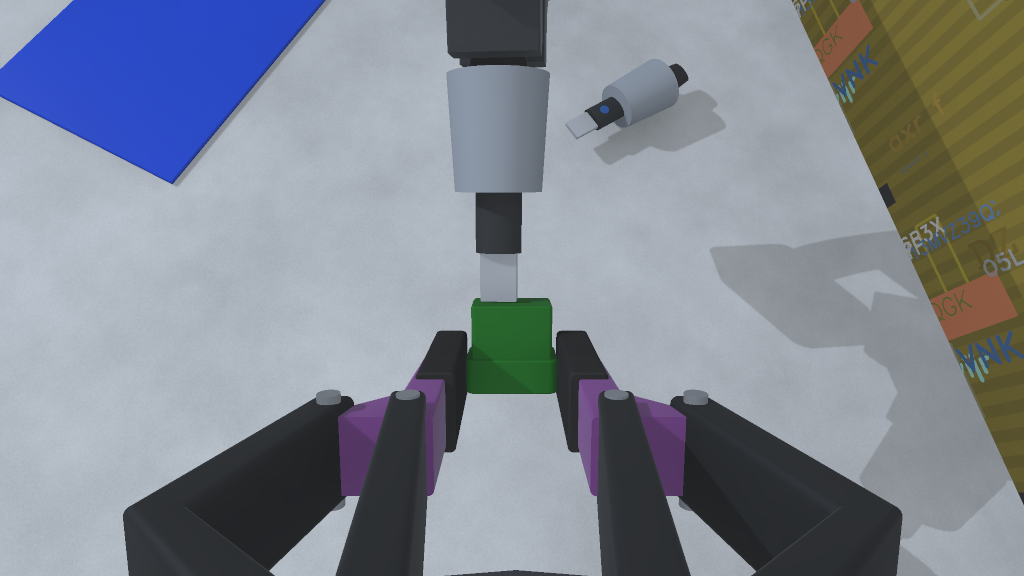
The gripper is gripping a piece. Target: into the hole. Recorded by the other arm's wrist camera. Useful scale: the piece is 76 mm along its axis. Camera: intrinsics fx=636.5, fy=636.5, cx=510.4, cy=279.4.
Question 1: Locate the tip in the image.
(498, 301)

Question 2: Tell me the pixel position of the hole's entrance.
(511, 302)

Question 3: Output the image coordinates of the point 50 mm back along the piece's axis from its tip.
(498, 117)

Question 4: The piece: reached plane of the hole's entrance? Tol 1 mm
yes

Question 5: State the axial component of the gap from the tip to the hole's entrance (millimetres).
0.3 mm

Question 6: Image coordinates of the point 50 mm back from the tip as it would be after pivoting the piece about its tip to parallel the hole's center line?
(498, 117)

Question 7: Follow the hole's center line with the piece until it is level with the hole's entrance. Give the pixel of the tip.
(498, 302)

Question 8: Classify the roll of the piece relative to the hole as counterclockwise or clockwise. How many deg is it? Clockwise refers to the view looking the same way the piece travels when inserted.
clockwise, 7°

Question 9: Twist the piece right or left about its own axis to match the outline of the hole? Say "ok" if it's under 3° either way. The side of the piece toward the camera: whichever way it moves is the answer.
right

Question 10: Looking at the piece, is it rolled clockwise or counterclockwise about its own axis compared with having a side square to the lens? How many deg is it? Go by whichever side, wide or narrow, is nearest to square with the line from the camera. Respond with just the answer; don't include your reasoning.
clockwise, 8°

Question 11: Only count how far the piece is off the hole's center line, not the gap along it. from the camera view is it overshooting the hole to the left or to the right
to the left

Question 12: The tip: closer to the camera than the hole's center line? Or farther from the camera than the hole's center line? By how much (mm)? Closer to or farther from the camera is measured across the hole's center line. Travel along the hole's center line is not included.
closer, 0.2 mm

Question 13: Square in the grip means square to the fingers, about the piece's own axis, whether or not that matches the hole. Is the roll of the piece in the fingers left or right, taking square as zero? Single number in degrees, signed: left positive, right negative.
0
